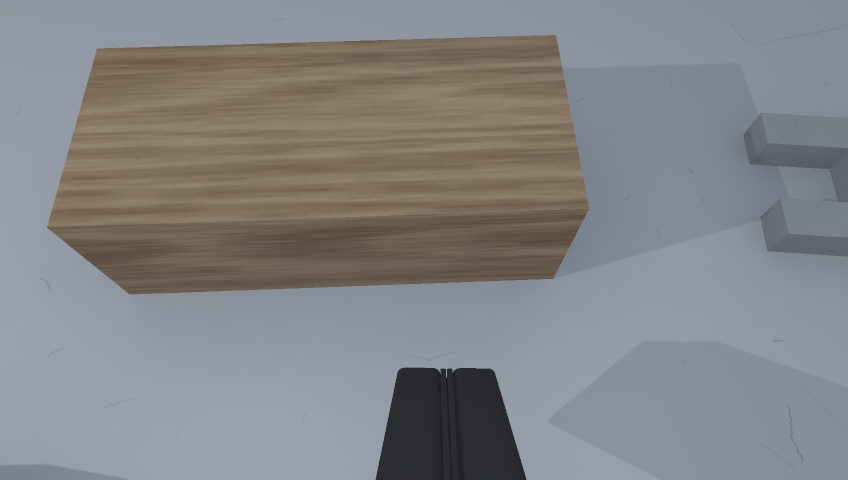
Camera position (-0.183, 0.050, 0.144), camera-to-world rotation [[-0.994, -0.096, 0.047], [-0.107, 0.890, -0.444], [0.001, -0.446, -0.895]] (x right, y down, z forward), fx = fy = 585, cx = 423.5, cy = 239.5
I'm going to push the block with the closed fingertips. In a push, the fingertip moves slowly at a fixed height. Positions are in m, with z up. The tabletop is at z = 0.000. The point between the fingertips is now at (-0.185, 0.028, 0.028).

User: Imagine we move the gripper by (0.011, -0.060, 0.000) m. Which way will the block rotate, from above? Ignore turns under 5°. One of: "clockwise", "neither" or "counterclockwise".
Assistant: counterclockwise

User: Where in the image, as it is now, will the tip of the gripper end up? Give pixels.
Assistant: (423, 148)
